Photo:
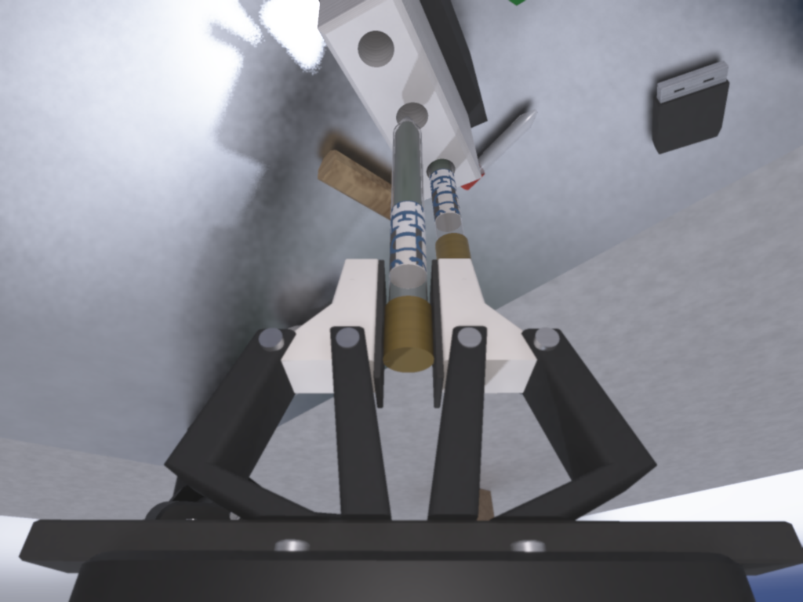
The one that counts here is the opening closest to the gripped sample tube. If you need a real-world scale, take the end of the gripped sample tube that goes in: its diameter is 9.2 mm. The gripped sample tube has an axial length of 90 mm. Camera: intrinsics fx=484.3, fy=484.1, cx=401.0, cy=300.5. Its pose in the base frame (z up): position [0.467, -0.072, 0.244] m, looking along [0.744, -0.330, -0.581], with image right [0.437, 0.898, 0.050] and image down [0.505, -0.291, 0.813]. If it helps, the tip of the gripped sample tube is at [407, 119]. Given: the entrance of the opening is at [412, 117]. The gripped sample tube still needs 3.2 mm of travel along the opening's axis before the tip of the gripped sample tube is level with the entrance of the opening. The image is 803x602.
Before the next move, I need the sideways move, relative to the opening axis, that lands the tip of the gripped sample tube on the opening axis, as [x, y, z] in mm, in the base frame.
[2.1, 1.0, 0.0]
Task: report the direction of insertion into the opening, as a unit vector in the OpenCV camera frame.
[-0.05, -0.81, 0.58]
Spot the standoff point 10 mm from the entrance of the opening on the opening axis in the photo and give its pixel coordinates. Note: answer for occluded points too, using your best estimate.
[414, 135]
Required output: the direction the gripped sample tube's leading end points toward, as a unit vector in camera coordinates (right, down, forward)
[0.00, -0.80, 0.60]
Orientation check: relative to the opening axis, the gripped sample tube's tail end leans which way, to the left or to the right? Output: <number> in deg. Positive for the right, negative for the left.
-3
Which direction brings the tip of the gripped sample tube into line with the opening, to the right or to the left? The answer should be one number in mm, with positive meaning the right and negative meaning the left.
1.7
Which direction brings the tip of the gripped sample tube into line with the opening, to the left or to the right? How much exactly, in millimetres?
right, 1.7 mm
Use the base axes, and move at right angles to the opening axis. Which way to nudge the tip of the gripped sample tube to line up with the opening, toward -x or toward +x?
+x
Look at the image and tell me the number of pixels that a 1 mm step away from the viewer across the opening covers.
2.7
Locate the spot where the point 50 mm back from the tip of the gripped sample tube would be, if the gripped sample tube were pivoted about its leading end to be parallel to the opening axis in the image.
[417, 230]
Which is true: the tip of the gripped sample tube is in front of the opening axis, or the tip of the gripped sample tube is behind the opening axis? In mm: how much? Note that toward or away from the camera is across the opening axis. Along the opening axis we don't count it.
in front, 1.6 mm
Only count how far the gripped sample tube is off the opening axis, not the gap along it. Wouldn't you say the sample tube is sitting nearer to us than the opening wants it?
Yes
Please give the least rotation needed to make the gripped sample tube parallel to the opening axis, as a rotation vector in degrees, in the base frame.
[-2, 3, 0]
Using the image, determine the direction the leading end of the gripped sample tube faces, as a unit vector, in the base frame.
[0.05, 0.04, -1.00]
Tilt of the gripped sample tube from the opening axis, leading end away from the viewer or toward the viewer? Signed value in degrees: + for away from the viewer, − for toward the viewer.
2
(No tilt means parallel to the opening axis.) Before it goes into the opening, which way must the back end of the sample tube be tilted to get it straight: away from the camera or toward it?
The back end must be tilted 2° away from the camera.
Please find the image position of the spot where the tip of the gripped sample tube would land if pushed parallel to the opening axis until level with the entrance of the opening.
[406, 113]
